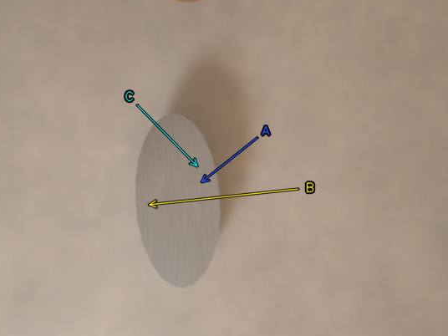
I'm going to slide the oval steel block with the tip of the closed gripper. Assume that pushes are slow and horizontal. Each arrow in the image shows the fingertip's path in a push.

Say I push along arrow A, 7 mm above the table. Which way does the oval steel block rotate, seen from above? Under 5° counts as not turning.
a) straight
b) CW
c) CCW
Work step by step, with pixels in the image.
The push goes from (257, 137) to (201, 181).
In the image, it goes mostly left.
The center of mass is at (179, 196).
The push's line passes through the center of mass.
Pushing left, through the center of mass, slides it with almost no turn.
Answer: a
